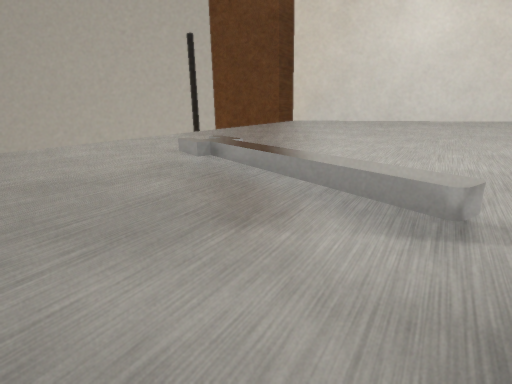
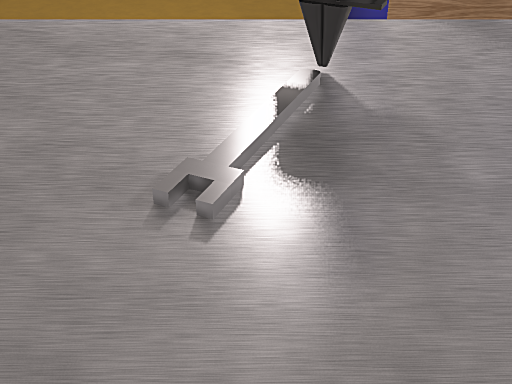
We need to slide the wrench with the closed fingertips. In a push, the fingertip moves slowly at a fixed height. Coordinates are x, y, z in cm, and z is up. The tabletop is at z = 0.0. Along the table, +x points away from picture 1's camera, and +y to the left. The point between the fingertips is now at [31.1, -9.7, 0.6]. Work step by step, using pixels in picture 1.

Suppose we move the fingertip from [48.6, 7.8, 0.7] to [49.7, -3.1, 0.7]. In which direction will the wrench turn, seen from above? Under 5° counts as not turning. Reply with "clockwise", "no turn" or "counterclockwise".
Center of mass: [261, 155]
Path: [177, 154] to [300, 150]
Looking along the push, its line passes 2.4 cm left of the center of mass.
Pushing on the left turns it clockwise.
Answer: clockwise
